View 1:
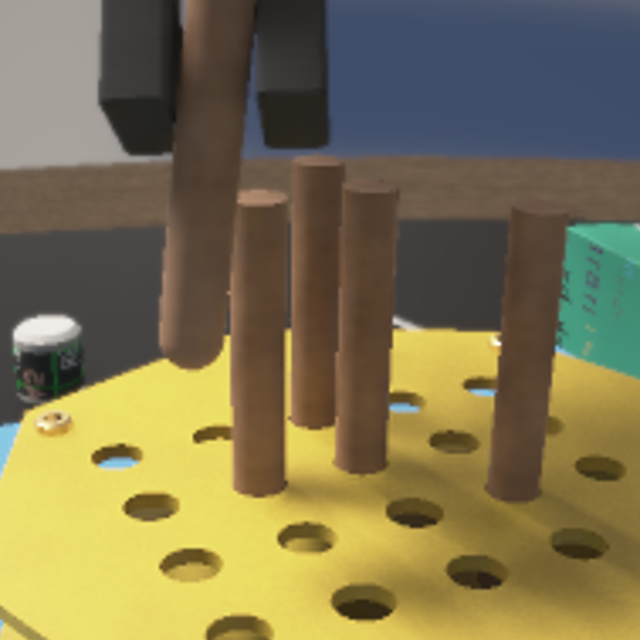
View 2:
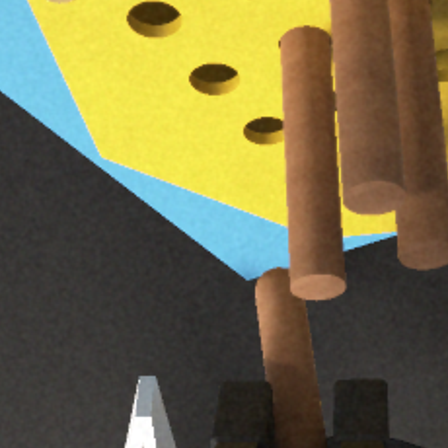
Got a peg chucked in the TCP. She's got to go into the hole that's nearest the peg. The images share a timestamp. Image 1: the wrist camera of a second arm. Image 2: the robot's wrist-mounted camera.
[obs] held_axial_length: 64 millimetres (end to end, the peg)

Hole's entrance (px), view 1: [191, 564]
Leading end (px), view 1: [189, 368]
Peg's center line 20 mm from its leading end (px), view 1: [202, 208]
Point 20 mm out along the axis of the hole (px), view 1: [185, 431]
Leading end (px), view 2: [276, 271]
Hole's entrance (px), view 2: [266, 131]
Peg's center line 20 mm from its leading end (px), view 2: [291, 375]
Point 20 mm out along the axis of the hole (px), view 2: [270, 228]
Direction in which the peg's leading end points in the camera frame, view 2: [-0.12, -0.86, 0.49]
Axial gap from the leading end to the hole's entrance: 28.6 mm
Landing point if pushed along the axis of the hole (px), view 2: [271, 130]
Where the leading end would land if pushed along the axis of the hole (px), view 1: [197, 564]
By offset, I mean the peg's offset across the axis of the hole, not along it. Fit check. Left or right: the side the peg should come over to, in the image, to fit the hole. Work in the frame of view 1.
Left
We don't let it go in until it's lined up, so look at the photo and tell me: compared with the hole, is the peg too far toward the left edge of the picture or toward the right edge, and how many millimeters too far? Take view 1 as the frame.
Toward the right edge, 0.8 mm
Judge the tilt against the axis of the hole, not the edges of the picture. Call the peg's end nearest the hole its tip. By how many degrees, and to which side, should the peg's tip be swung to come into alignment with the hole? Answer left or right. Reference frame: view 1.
6 degrees, right
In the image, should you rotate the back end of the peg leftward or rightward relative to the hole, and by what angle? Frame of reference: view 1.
Leftward, 6°
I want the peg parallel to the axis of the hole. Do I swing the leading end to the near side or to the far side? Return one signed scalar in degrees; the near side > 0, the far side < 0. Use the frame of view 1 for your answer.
-4
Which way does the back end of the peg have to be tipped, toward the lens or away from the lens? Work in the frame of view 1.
Toward the lens
